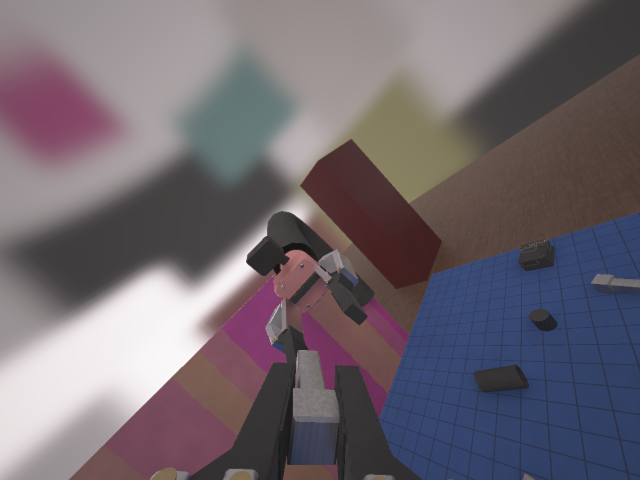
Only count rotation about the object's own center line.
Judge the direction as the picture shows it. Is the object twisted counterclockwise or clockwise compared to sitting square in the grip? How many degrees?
clockwise, 4.7 degrees
